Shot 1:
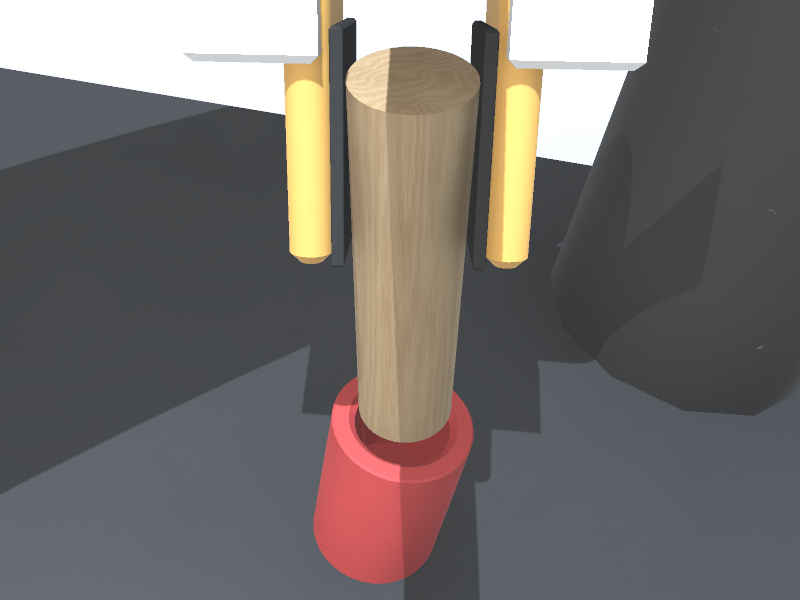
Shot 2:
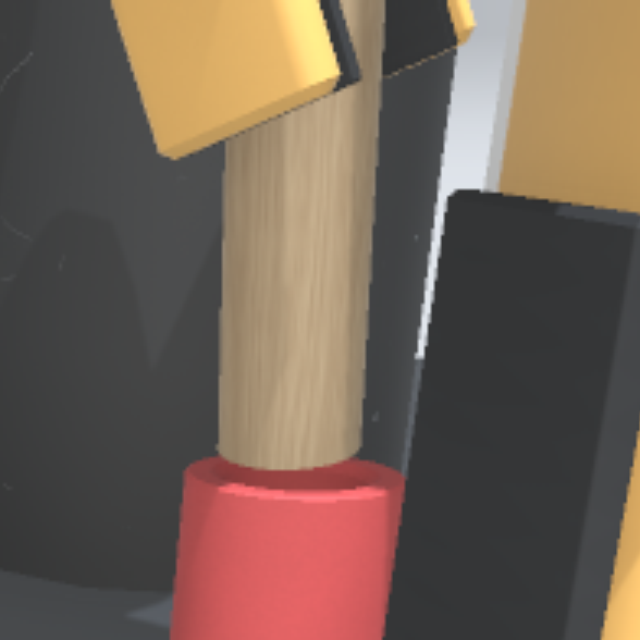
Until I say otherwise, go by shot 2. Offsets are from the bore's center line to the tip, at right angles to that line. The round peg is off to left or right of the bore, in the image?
Left
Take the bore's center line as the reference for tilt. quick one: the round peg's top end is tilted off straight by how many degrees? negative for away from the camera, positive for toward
+8°
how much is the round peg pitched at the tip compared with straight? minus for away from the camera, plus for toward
-8°
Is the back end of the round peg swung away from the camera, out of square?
No
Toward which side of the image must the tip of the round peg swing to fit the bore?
Left
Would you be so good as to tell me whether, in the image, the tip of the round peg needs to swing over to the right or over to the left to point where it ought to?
It needs to swing 4° over to the left.
